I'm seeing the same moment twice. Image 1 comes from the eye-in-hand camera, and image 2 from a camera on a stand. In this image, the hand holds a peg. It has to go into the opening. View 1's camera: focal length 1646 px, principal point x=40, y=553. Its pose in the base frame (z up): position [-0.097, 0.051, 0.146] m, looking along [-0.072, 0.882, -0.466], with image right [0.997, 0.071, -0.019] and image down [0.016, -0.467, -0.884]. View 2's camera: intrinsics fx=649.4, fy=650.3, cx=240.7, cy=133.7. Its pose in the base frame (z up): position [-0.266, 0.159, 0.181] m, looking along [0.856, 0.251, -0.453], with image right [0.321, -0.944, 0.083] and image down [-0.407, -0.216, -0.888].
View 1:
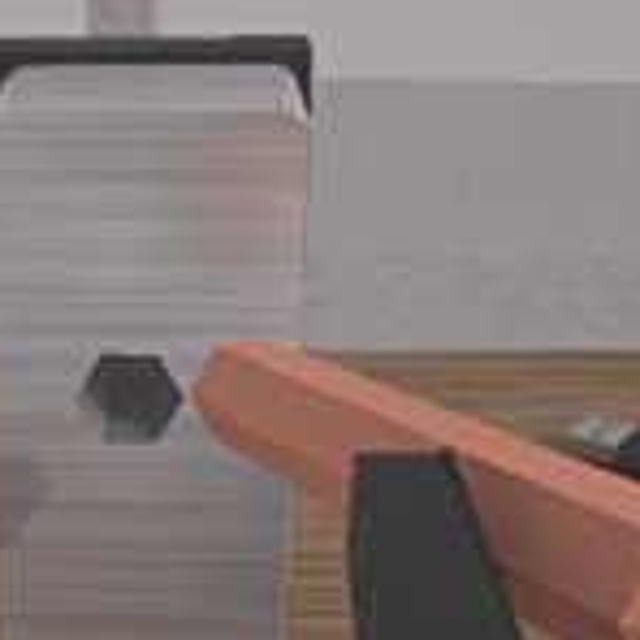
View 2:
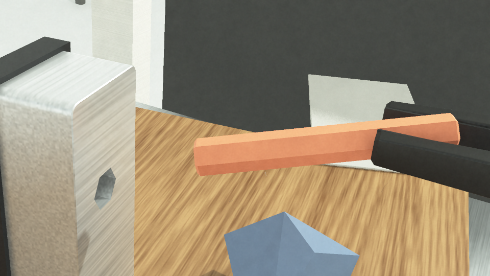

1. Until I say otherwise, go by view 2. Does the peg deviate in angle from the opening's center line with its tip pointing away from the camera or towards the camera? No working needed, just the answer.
Towards

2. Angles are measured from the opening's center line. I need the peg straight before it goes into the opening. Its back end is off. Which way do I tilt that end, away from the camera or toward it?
Toward the camera.

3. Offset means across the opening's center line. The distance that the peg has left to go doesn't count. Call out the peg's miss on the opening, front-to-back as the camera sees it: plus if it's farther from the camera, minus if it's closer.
+4.0 mm

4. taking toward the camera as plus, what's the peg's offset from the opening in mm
-4.0 mm

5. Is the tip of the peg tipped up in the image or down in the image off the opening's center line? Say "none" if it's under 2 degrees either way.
Down

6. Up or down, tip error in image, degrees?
Down 20°

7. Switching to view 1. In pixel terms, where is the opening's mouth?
x=129, y=398

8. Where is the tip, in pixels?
x=238, y=388

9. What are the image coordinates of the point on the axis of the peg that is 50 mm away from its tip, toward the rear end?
x=449, y=490

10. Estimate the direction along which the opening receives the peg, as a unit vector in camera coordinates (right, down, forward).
[0.07, -0.47, 0.88]

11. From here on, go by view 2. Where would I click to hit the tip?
x=195, y=157

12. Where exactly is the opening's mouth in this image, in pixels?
x=105, y=188

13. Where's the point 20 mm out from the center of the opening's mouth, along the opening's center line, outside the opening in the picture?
x=159, y=203

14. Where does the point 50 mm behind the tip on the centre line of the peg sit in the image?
x=345, y=142

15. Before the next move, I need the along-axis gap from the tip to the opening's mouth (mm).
26.9 mm

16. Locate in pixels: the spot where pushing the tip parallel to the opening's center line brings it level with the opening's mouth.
x=123, y=139

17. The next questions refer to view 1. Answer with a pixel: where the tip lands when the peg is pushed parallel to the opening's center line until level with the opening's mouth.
x=231, y=309

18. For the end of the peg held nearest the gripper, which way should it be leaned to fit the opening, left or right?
left

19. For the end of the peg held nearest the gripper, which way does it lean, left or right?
right
